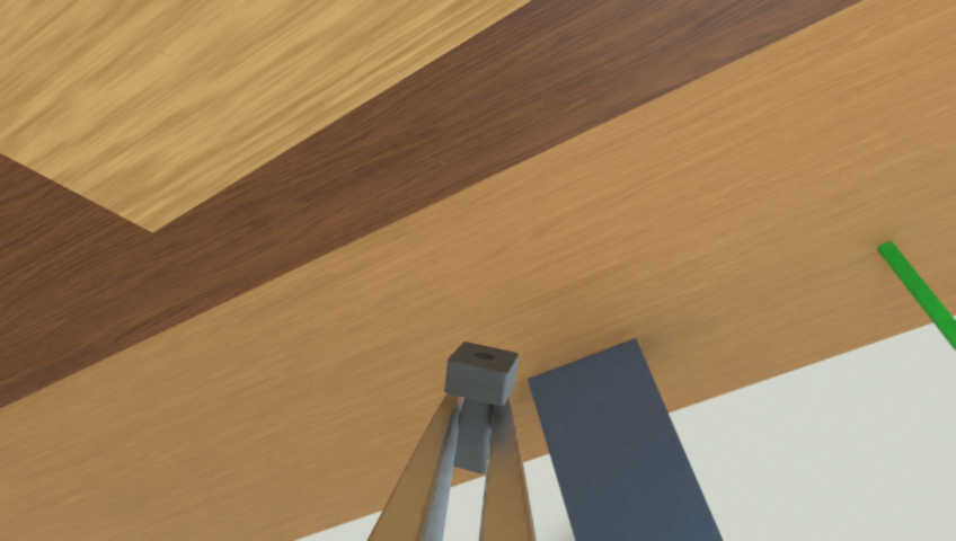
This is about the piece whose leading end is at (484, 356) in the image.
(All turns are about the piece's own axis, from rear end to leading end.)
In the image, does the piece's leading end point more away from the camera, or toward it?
toward

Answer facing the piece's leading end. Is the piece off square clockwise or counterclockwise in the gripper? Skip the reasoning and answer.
clockwise

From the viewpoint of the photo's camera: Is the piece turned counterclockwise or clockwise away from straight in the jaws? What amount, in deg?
12° clockwise
